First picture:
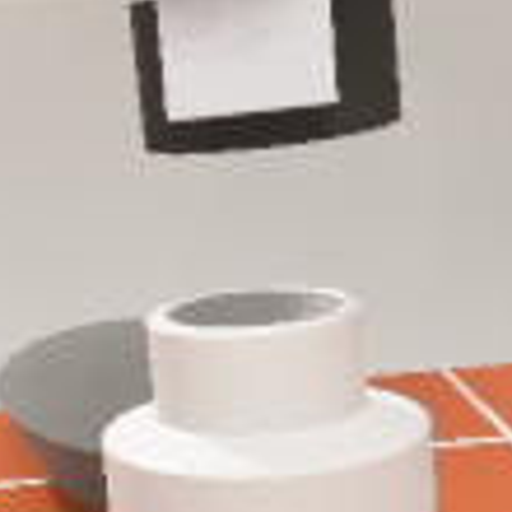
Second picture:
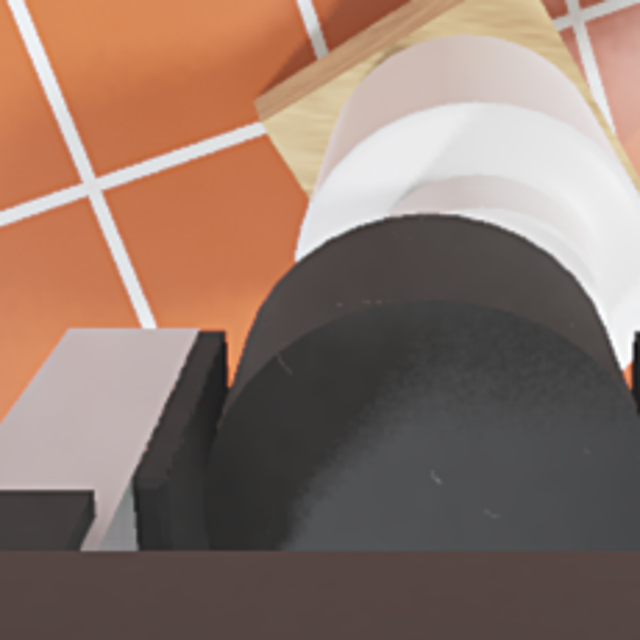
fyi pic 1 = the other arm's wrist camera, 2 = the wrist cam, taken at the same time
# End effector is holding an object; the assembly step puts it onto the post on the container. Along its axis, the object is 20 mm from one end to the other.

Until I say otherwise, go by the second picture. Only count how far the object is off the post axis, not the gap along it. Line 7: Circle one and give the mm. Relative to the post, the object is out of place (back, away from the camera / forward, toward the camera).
Forward, toward the camera, 4.4 mm

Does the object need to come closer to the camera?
No.
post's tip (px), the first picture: [251, 308]
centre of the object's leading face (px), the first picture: [269, 133]
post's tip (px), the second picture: [481, 334]
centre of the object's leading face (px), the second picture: [428, 391]
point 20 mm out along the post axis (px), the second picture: [490, 418]
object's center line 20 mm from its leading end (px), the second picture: [431, 509]
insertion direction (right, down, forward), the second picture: [0.00, -0.33, 0.94]
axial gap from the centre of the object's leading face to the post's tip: 22.8 mm
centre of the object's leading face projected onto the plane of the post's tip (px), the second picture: [428, 299]
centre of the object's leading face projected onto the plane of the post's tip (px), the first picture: [283, 297]
